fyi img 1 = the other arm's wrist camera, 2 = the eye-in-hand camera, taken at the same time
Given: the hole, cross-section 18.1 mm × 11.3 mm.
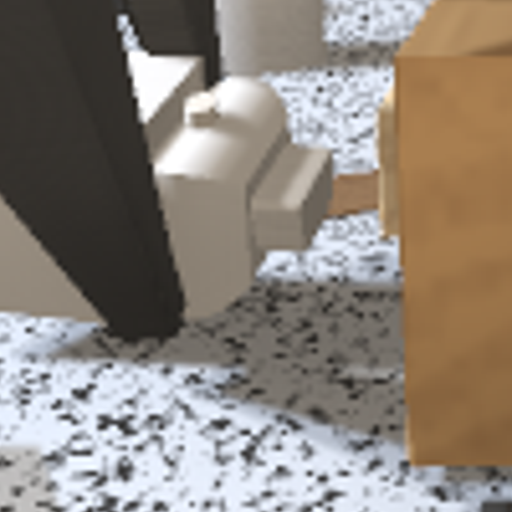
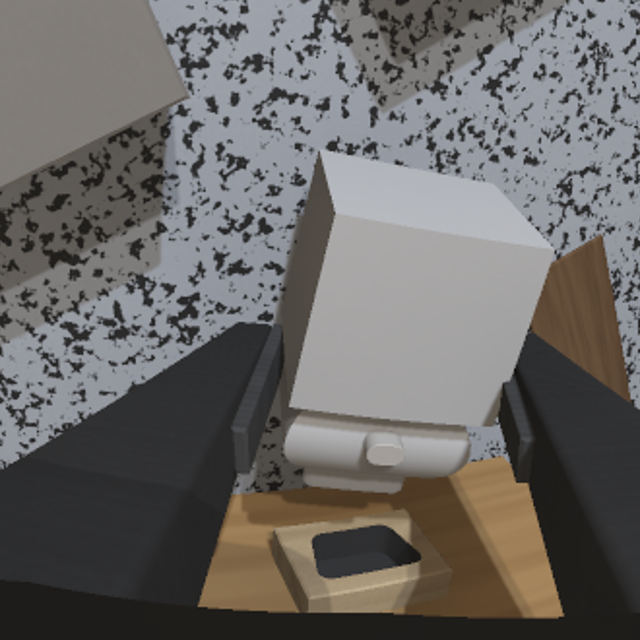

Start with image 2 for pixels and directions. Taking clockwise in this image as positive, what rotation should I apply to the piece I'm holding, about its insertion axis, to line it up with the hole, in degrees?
-14°
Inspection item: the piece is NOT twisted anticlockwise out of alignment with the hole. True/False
True
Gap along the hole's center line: 11 mm
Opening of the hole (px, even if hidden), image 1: x=392, y=147
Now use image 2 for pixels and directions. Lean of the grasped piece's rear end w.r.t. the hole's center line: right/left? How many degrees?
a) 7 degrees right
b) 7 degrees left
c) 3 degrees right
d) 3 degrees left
a
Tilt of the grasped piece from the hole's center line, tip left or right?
Left
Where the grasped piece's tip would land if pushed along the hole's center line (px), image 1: x=394, y=202
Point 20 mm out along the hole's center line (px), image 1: x=254, y=148
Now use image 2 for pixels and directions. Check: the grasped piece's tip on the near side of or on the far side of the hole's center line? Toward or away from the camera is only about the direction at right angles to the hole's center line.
Far side
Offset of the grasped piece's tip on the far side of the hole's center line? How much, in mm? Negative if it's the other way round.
7
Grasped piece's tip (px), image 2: x=348, y=472
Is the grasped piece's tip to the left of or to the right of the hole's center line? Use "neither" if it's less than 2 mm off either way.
Left
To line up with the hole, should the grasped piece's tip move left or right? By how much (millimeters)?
4 mm right
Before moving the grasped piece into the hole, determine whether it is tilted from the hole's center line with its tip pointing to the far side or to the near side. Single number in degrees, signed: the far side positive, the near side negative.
2
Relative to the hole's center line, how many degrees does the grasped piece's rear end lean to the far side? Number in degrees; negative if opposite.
-2
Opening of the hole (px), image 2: x=361, y=549
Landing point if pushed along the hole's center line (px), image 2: x=342, y=520
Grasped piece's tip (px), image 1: x=318, y=203
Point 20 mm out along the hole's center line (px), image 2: x=374, y=459
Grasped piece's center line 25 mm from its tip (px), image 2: x=382, y=354
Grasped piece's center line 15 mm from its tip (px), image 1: x=218, y=192
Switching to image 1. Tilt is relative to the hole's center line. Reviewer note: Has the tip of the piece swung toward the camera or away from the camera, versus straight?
The tip has swung 3° toward the camera.
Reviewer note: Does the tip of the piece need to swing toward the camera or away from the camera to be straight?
The tip needs to swing 3° away from the camera.
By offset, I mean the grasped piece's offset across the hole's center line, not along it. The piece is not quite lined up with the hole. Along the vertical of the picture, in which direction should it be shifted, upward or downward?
Upward
